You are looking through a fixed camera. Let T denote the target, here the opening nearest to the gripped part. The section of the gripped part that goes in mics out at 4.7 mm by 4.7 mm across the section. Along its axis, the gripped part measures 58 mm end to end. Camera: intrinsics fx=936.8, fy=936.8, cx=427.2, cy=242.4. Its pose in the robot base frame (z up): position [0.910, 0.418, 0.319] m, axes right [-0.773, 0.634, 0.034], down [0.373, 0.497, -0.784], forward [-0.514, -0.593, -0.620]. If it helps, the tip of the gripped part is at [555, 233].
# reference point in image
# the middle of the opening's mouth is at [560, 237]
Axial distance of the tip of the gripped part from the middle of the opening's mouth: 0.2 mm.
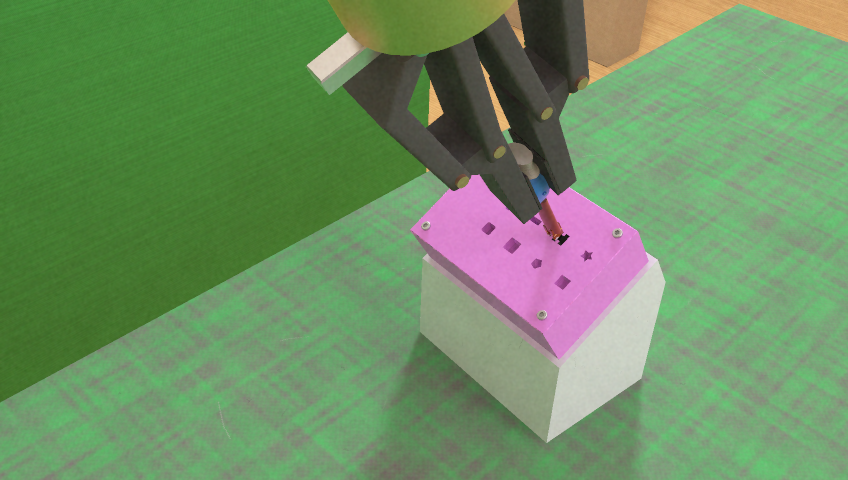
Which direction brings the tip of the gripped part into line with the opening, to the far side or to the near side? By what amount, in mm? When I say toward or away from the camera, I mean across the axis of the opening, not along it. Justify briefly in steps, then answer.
Tip at [555, 233], opening at [560, 237]
Gap along the axis ≈ 0.2 mm
Pushed straight in, it lands at [555, 233]
Its miss has a component of 5.7 px to the far side
Scale that way ≈ 2.1 px/mm
Offset = 5.7 / 2.1 = 2.7 mm
Answer: 2.7 mm to the near side
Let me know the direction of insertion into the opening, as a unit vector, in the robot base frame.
[-0.50, 0.00, -0.86]
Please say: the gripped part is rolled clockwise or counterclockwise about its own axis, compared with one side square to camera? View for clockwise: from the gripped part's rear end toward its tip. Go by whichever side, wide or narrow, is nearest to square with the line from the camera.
Counterclockwise
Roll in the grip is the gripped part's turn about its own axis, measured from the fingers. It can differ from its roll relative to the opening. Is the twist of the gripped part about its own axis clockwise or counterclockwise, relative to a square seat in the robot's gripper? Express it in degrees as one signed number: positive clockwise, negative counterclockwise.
-9
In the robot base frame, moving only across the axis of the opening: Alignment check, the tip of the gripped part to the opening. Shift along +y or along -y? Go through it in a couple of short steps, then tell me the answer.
Move right ≈ 1.1 mm, along [-0.79, 0.41, 0.46]
Move to the far side ≈ -2.7 mm, along [-0.36, -0.91, 0.21]
y: 1.1 × 0.41 + -2.7 × -0.91 = 2.9 mm
Answer: +y
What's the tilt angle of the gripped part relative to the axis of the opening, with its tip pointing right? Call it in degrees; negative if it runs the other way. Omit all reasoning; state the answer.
-1
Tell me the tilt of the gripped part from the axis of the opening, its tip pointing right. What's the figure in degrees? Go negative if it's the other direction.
-1
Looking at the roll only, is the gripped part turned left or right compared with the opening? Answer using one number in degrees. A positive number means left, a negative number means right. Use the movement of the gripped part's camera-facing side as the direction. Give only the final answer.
-1
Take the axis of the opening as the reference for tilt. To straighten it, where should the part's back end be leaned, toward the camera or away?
It should be leaned away from the camera.
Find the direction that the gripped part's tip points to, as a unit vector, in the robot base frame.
[-0.50, -0.04, -0.86]
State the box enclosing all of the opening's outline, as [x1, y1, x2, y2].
[551, 230, 569, 245]
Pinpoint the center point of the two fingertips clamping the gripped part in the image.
[532, 185]
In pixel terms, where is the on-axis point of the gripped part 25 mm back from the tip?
[540, 201]
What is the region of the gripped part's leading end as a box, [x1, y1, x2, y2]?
[547, 227, 563, 240]
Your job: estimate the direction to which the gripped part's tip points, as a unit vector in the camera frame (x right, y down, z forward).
[0.33, 0.47, 0.82]
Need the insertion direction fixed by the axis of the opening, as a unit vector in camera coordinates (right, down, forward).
[0.36, 0.49, 0.79]
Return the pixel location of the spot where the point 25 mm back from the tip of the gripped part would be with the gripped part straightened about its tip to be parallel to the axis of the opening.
[538, 200]
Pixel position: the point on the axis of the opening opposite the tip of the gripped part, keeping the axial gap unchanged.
[560, 237]
